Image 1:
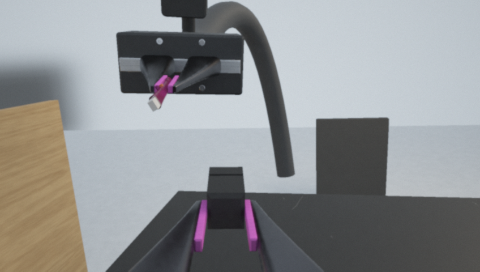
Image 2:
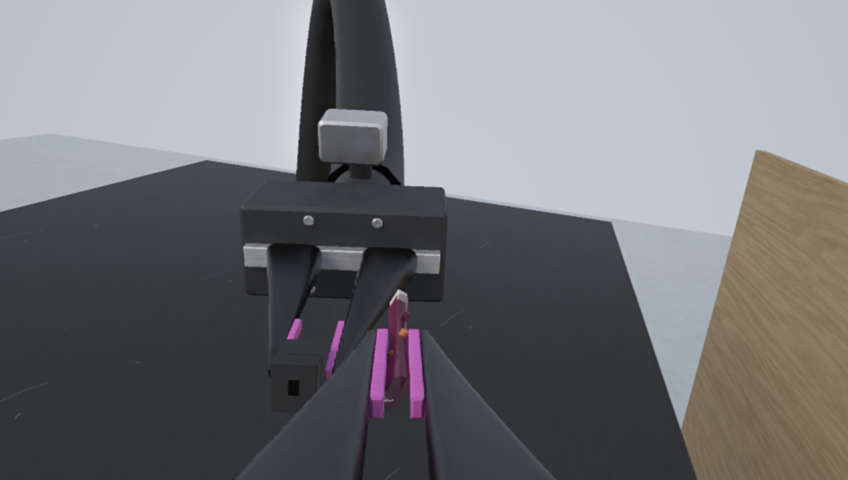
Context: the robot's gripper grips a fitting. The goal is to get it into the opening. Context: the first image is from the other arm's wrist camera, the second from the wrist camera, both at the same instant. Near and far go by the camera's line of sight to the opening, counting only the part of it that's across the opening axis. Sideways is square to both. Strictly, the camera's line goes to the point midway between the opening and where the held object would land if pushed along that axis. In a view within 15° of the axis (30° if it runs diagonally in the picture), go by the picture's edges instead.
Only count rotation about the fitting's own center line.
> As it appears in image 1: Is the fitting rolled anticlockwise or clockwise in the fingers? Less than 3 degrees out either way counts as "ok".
Anticlockwise

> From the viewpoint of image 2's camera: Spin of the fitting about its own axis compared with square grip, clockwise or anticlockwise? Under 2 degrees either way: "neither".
Clockwise

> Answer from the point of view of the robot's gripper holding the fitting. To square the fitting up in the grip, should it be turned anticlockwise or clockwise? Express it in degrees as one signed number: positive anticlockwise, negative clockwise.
30

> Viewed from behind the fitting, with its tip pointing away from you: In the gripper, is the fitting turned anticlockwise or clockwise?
Clockwise

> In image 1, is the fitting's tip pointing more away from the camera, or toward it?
Toward
